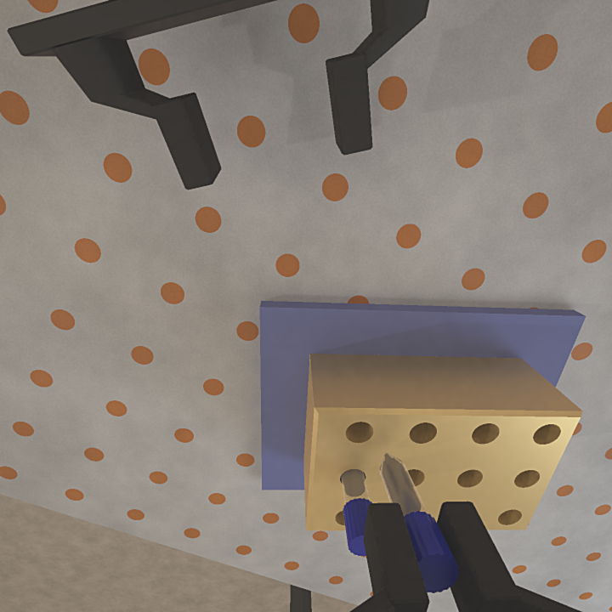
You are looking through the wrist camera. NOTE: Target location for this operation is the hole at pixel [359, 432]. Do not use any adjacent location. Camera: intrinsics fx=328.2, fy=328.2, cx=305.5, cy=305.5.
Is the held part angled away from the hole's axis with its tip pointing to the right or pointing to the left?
Left
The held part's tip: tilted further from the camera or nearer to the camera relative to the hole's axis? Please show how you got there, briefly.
Tip at [386, 454]
50 mm back along its center line: [431, 563]
If it were straight, that would be at [428, 589]
The difference has a component of 20.2 px nearer to the camera
At about 1.91 px/mm, that's 20.2 / 1.91 = 10.6 mm
Its rear end leans asin(10.6 / 50) = 12° that way, so its tip points further from the camera
So: Further
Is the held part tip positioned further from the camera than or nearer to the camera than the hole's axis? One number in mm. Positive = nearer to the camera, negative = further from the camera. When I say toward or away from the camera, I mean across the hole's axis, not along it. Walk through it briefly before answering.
Tip at [386, 454], hole at [359, 432]
Gap along the axis ≈ 3.0 mm
Pushed straight in, it lands at [384, 449]
Its miss has a component of 21.9 px further from the camera
Scale that way ≈ 1.67 px/mm
Offset = 21.9 / 1.67 = 13.1 mm
So: -13.1
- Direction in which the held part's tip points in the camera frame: [-0.02, -0.19, 0.98]
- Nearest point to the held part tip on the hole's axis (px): [360, 437]
